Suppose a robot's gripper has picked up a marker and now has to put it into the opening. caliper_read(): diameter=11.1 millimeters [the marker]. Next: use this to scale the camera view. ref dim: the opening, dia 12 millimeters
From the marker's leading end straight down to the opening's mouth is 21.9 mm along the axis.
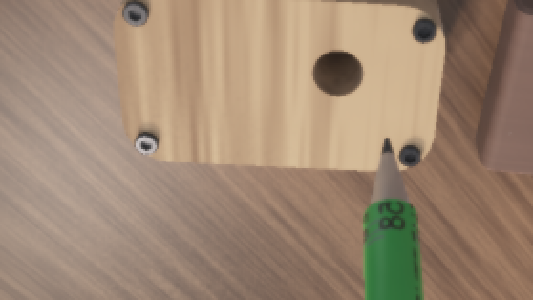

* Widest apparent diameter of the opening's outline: 51 px
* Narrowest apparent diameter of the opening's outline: 45 px
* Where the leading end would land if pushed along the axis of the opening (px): (383, 90)
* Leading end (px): (386, 139)
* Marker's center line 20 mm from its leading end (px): (390, 204)
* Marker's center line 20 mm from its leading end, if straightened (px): (390, 192)
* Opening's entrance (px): (338, 73)

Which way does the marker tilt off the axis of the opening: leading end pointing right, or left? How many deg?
0°
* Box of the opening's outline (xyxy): [312, 50, 363, 96]

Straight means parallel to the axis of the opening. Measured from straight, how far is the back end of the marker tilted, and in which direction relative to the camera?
10°, away from the camera

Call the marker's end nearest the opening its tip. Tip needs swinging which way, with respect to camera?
Away from the camera.

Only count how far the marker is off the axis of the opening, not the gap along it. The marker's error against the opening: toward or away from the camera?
Away

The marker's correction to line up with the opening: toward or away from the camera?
Toward
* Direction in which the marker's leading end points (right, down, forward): [-0.04, -0.73, 0.69]
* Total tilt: 10°
